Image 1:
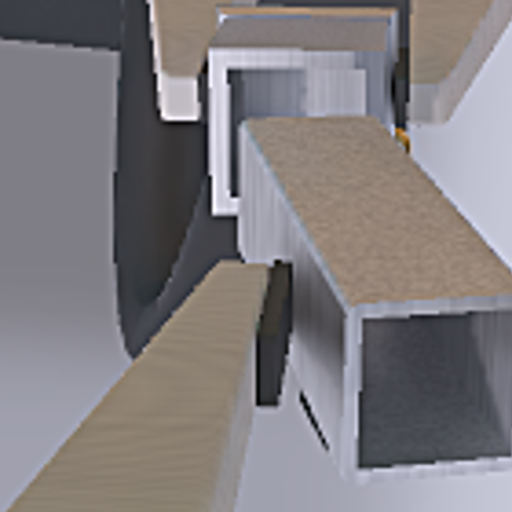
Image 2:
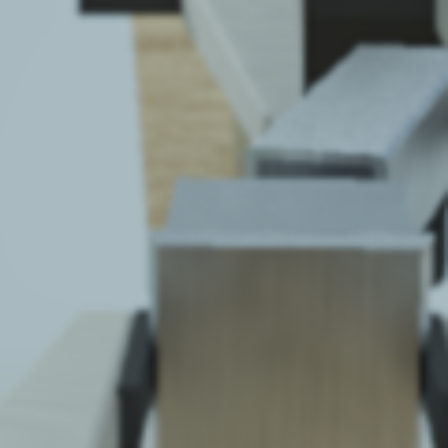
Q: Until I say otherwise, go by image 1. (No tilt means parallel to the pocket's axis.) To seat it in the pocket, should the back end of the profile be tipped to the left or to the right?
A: left
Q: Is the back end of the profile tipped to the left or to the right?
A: right
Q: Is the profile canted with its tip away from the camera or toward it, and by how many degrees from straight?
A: Tip away from the camera, 4°
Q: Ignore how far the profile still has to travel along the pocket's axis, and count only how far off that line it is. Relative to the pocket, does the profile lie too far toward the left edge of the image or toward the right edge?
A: It lies too far toward the right edge.
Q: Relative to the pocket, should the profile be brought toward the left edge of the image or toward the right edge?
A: It should be brought toward the left edge.
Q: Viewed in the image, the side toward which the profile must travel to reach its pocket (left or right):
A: Left
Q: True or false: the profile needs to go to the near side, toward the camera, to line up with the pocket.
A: False
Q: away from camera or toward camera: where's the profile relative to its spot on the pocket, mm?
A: toward camera, 1 mm
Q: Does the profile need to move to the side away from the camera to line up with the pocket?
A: Yes
